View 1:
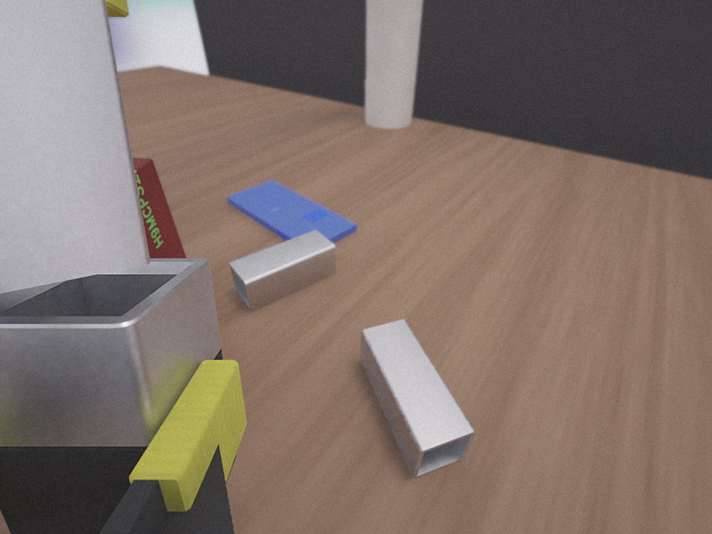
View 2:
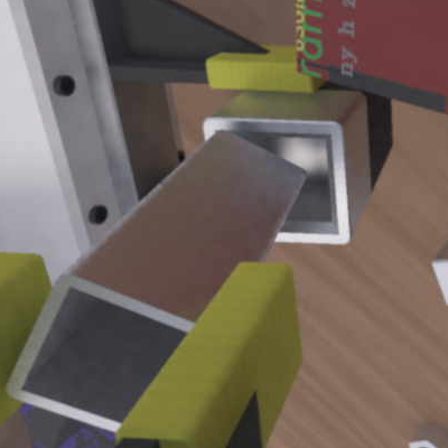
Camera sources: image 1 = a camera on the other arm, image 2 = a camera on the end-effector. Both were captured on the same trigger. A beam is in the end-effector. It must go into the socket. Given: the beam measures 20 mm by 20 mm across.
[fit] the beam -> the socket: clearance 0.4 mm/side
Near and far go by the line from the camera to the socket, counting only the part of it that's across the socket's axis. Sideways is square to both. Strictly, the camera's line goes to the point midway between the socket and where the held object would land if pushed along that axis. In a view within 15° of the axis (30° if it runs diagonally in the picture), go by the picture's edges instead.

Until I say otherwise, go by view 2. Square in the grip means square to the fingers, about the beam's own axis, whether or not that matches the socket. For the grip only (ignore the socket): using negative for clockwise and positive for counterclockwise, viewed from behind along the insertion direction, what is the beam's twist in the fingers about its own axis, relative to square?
-30.4°
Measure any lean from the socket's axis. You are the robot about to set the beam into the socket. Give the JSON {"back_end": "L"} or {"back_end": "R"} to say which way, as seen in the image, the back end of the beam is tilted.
{"back_end": "R"}
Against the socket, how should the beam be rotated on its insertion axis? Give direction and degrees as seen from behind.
Anticlockwise 30.5°
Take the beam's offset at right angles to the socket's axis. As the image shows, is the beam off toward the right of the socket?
No
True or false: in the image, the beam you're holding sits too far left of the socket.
True
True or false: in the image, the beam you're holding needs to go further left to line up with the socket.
False
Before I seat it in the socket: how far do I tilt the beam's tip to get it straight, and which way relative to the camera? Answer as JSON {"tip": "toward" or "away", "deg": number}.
{"tip": "toward", "deg": 6.9}
